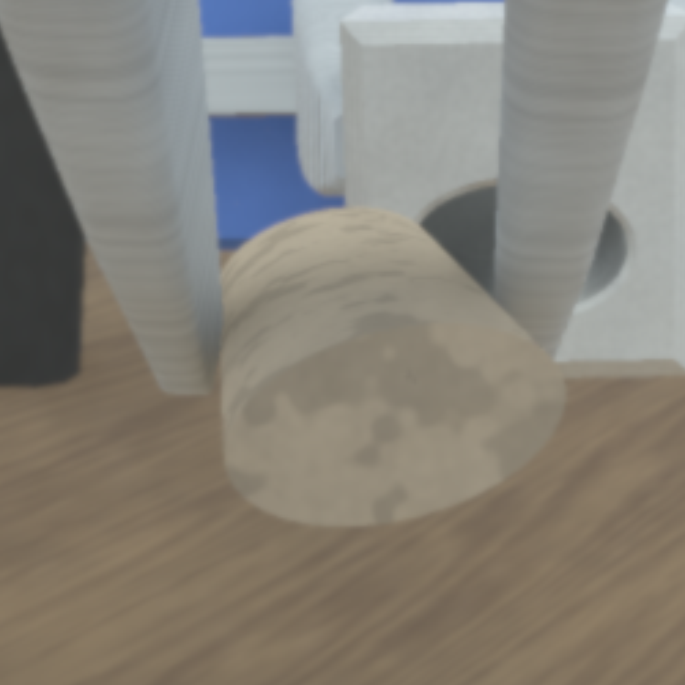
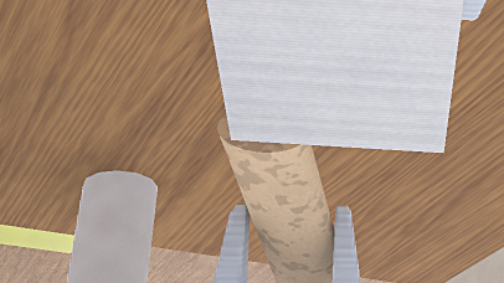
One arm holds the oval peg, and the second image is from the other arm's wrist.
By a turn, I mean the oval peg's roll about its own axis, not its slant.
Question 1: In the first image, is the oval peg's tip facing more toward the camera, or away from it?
away
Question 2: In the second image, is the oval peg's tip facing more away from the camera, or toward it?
toward
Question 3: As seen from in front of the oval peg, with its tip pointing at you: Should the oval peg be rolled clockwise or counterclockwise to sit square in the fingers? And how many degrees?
counterclockwise, 15.2°
